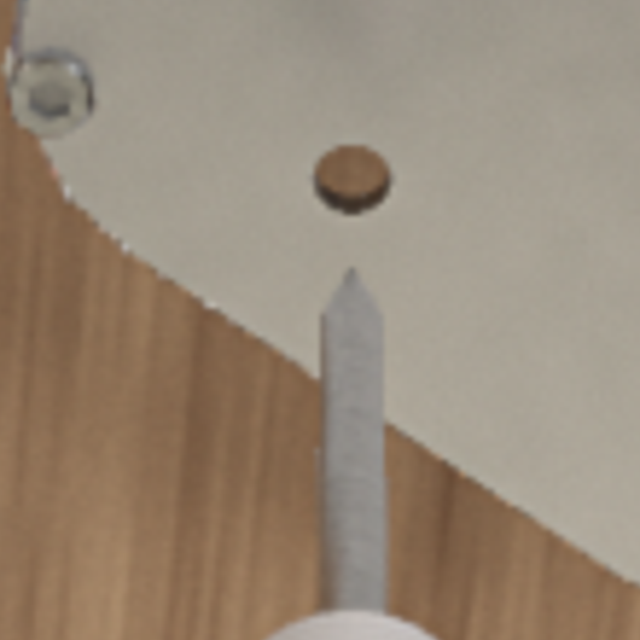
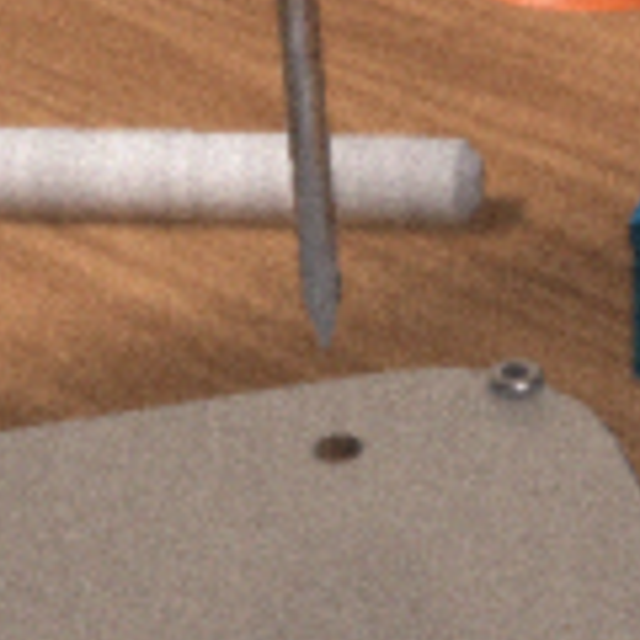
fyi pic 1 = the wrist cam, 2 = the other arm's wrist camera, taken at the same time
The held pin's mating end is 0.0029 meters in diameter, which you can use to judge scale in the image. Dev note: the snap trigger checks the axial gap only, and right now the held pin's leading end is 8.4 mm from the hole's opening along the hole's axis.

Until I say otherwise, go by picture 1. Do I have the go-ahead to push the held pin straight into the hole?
Yes. It's lined up and straight, so slide it straight in.

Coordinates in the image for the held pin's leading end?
(352, 272)

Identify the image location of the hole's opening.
(352, 179)

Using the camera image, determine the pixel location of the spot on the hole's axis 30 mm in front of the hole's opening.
(352, 531)

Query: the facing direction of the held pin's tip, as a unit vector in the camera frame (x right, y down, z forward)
[0.00, -0.38, 0.93]

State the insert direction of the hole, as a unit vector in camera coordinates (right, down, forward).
[0.00, -0.38, 0.93]

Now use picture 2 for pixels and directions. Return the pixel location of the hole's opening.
(337, 448)

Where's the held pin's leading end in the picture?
(326, 348)

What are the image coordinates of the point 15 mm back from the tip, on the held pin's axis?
(310, 160)

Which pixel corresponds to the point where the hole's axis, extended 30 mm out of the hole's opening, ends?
(305, 74)

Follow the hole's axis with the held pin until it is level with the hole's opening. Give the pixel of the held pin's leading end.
(334, 447)

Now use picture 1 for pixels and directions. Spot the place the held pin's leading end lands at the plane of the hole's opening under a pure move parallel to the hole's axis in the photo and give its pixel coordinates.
(352, 184)
